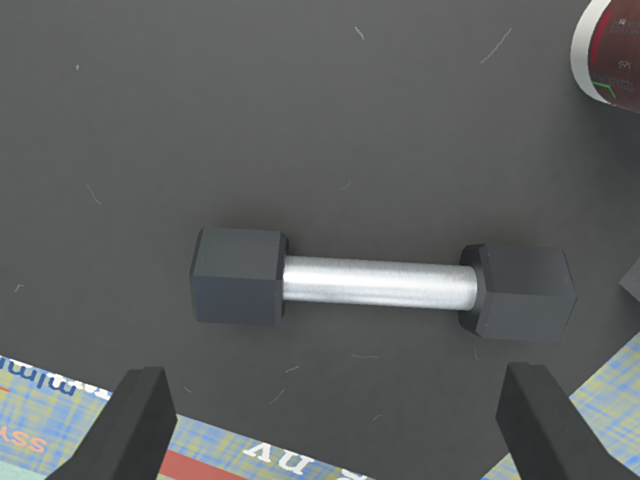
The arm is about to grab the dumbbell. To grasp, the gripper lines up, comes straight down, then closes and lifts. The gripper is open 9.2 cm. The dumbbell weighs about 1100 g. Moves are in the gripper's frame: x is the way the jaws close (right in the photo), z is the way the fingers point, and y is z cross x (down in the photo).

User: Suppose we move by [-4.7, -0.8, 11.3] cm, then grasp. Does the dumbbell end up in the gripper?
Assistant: No

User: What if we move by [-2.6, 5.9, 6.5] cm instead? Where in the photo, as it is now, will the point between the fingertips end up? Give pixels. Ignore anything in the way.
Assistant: [279, 375]

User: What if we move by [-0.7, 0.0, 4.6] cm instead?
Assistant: [315, 297]

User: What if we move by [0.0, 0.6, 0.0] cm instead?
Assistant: [334, 408]

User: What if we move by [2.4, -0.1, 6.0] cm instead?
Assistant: [390, 273]

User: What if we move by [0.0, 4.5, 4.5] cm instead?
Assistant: [334, 385]

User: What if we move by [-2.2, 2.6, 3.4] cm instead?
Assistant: [274, 372]

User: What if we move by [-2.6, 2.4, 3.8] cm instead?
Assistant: [265, 361]
